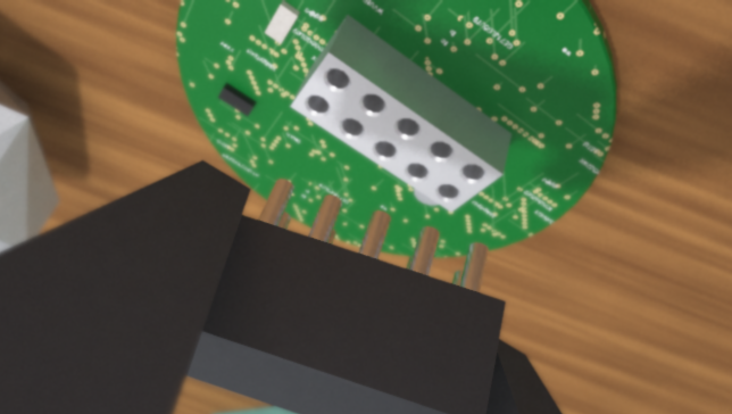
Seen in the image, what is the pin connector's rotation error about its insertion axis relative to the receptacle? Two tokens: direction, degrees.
anticlockwise 22
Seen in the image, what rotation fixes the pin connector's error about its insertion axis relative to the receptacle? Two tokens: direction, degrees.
clockwise 22
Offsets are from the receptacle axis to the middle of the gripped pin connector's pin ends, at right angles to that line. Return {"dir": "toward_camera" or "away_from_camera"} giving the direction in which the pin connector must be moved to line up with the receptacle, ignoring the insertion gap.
{"dir": "away_from_camera"}
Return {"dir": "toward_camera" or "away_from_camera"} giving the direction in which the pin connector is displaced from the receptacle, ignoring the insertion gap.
{"dir": "toward_camera"}
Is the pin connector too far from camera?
No
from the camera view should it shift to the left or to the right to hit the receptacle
to the left
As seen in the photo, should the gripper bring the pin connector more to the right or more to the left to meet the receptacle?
It should bring it more to the left.
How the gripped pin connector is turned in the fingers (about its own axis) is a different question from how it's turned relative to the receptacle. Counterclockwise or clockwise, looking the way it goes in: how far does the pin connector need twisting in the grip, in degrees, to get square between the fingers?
clockwise, 22 degrees
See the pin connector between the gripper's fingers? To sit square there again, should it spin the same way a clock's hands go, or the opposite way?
It should spin the same way as a clock's hands, by 22°.
